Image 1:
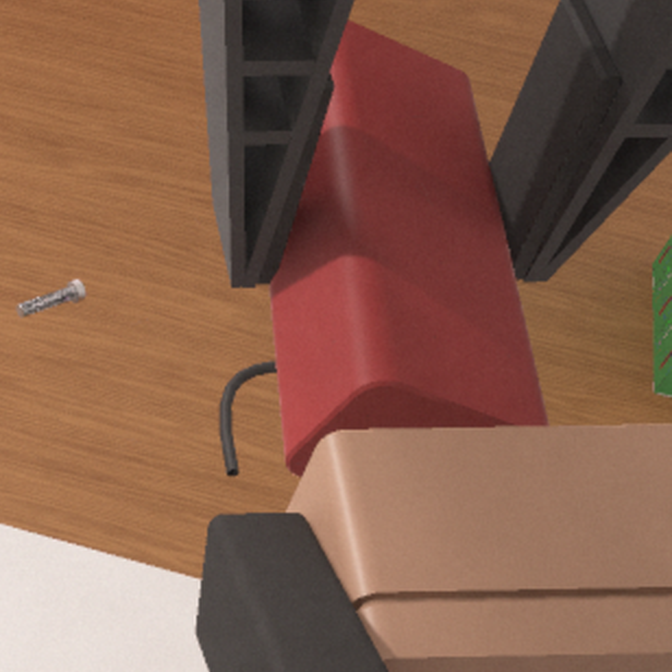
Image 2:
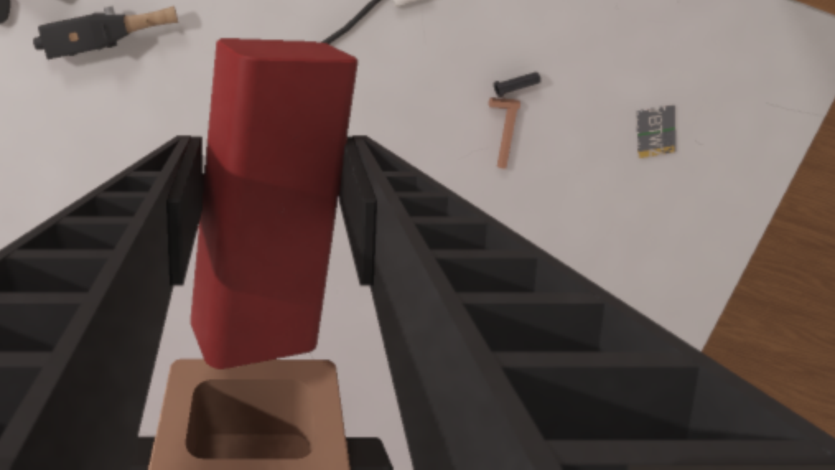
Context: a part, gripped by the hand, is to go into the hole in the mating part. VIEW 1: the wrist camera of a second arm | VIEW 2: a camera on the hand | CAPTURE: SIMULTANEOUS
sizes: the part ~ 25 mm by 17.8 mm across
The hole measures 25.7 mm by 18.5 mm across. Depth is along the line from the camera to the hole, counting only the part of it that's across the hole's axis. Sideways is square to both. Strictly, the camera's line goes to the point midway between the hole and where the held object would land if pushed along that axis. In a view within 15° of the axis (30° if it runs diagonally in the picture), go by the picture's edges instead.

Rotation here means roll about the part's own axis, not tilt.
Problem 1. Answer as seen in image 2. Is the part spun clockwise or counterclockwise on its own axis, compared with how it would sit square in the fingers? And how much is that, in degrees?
Counterclockwise, 22°
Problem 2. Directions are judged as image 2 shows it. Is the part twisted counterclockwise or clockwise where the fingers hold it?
Counterclockwise
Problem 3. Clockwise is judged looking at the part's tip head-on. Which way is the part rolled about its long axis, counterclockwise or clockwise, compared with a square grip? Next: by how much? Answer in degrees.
Clockwise, 22°
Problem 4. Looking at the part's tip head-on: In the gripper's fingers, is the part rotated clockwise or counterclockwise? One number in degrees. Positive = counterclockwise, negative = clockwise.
-22
